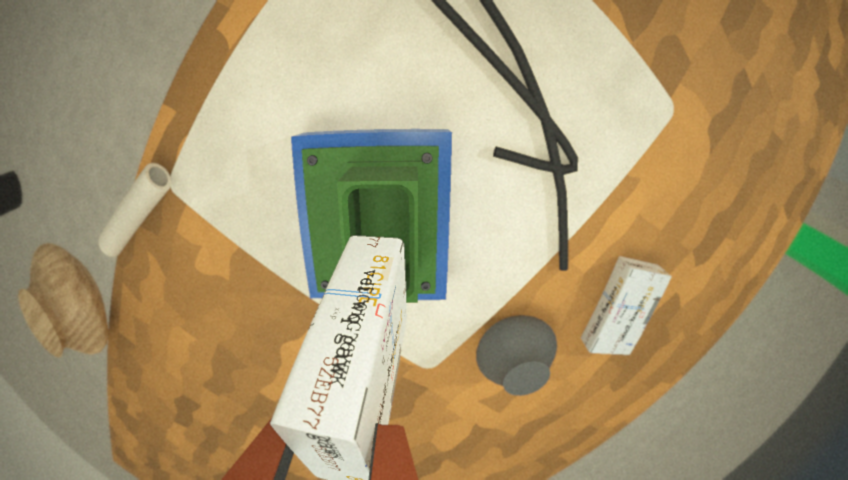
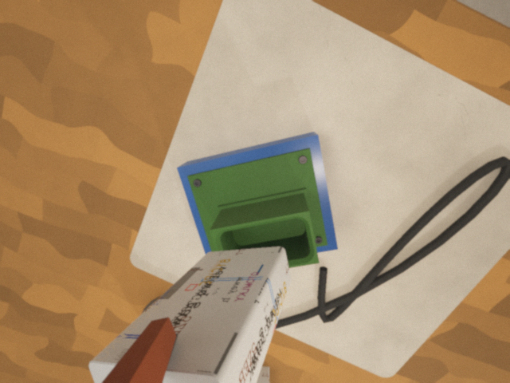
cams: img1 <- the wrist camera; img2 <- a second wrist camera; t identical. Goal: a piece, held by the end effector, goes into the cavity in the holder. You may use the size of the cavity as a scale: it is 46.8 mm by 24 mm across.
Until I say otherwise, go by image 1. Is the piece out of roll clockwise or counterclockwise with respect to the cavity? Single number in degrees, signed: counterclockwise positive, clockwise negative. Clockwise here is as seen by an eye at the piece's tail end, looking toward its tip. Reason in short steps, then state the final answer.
Across its tip, its midline runs from (355, 281) to (405, 284)
Matched to the cavity, that would run from (355, 281) to (405, 284)
So it's rolled about 0°
So: 0
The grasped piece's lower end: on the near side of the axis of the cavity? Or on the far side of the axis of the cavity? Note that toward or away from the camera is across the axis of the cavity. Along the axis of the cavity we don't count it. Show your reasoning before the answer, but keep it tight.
Image 1: tip at (380, 283), cavity at (379, 246)
Image 2: tip at (247, 267), cavity at (264, 246)
Let g be the gap along the axis, d the offset away from image 1's camera, and s the offset to the right in image 1
s ≈ 3.3 mm
In image 1 it looks 13.2 mm out along the axis: 0.42 g + 0.91 d - 0.03 s = 13.2
In image 2 it looks 10.6 mm out along the axis: 0.49 g + 0.07 d + 0.87 s = 10.6
Solving: g = 14.7 mm, d = 7.9 mm
So: Far side
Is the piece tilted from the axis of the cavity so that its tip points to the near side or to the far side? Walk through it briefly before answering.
If it were straight, the piece would be seen about 30° from end-on
It's seen about 44° from end-on
Its tail end leans 44 - 30 = 14° to the far side, so its tip points to the near side
So: Near side
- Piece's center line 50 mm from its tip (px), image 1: (346, 402)
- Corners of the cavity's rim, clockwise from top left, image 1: (346, 190), (408, 189), (409, 296), (354, 295)
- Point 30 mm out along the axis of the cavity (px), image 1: (370, 284)
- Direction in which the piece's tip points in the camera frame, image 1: [0.10, -0.56, 0.82]
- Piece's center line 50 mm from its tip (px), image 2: (194, 344)
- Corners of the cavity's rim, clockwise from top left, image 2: (217, 234), (303, 218), (312, 258), (229, 272)
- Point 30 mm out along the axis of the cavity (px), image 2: (261, 281)
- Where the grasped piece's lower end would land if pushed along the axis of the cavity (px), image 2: (250, 251)
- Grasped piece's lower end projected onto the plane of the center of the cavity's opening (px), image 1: (383, 265)
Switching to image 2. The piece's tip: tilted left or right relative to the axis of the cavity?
Right
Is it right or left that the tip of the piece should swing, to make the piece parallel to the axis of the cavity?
Left
